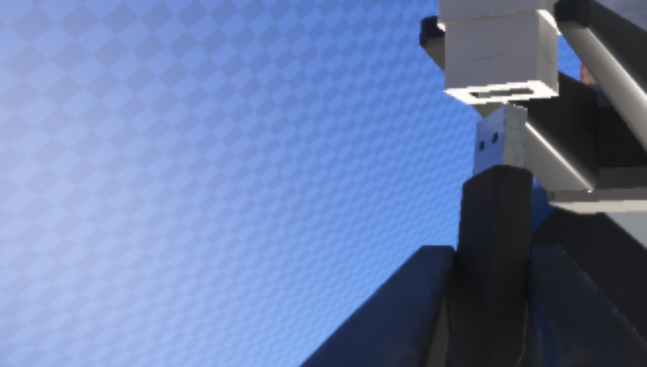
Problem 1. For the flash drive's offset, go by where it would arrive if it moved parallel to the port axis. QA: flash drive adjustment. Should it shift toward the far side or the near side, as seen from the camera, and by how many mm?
Far side, 4 mm

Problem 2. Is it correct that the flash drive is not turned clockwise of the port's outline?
Yes

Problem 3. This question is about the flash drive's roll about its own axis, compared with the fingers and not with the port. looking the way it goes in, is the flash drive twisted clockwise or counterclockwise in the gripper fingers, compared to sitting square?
clockwise

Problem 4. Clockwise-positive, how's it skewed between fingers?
+28°

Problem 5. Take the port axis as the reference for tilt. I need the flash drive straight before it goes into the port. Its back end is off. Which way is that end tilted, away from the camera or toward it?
Toward the camera.

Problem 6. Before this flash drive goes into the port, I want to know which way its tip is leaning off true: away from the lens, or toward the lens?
Away from the lens

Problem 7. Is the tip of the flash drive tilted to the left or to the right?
The tip is tilted to the right.

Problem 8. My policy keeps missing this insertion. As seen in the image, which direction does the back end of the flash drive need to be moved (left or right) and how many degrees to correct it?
Right, 3 degrees
